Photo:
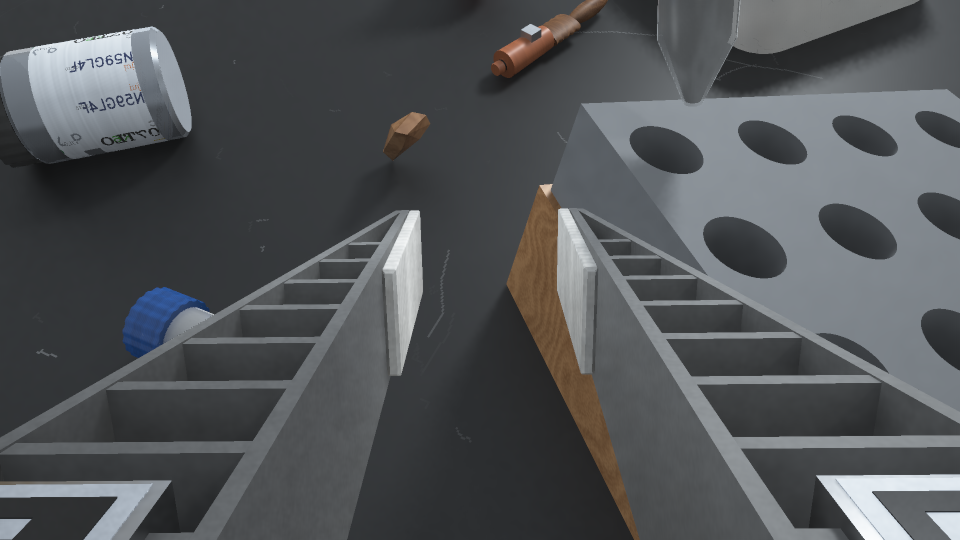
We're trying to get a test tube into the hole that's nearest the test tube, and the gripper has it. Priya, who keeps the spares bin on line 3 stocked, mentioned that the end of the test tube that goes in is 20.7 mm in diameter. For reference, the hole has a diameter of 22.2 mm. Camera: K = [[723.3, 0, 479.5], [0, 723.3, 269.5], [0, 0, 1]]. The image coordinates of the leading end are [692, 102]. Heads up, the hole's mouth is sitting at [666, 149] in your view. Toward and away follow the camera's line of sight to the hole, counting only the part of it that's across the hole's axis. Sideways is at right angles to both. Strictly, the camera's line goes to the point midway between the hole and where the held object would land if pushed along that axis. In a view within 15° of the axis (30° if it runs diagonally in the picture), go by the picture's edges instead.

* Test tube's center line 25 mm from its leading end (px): [697, 13]
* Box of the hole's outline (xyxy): [629, 126, 703, 174]
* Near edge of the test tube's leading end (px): [690, 106]
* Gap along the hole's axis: 12.2 mm

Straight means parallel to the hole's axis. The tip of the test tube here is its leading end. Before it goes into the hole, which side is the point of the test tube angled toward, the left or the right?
It's angled toward the right.

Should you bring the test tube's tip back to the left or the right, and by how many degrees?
The left, 21°

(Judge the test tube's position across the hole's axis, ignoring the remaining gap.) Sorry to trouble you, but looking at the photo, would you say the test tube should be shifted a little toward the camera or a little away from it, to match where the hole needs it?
toward

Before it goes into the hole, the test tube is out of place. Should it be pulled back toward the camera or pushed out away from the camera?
Pulled back
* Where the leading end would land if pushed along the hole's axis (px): [675, 138]

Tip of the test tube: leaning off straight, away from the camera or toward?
Toward
